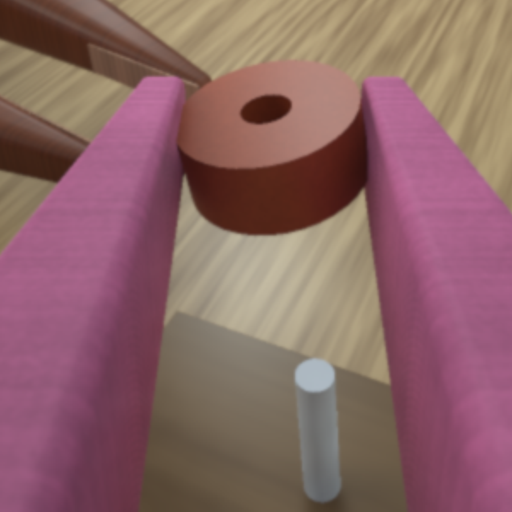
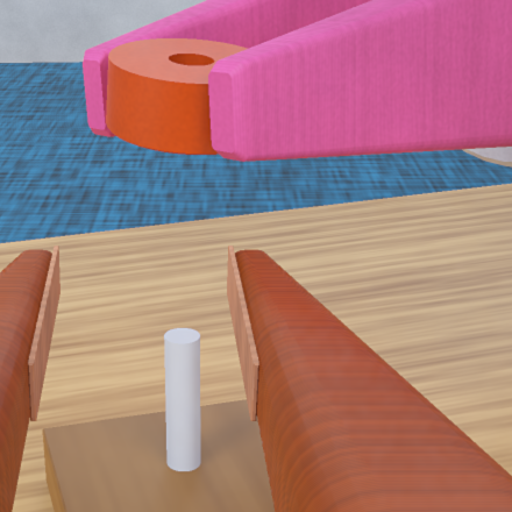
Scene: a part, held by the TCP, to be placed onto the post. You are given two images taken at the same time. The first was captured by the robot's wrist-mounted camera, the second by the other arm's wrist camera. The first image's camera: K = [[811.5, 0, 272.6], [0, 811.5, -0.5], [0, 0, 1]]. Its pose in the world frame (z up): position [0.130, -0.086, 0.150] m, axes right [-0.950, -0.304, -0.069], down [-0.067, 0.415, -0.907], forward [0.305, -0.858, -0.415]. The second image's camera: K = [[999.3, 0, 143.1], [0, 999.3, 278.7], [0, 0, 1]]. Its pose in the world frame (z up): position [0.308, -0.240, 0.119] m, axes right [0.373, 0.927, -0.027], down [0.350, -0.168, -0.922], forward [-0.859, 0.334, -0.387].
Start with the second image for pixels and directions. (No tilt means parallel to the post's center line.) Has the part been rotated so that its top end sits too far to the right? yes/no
yes
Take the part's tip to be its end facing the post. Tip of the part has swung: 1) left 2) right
1
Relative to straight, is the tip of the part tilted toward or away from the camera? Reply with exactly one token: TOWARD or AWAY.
AWAY
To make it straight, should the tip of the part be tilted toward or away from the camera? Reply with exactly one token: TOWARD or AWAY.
TOWARD
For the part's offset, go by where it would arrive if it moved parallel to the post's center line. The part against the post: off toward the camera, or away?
toward the camera
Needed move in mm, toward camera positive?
-3.0 mm
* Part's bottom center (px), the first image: (280, 173)
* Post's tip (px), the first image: (314, 375)
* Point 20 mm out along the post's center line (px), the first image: (308, 280)
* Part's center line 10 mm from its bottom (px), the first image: (267, 115)
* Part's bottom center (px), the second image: (186, 127)
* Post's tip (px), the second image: (182, 335)
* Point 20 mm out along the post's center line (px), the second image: (180, 231)
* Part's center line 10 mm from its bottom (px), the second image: (190, 66)
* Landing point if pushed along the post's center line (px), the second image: (188, 343)
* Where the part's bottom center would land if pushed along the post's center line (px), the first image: (296, 370)
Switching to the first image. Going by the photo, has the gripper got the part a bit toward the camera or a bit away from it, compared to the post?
A bit away from the camera, 1.2 mm.
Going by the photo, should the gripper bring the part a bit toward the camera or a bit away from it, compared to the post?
A bit toward the camera, 1.2 mm.
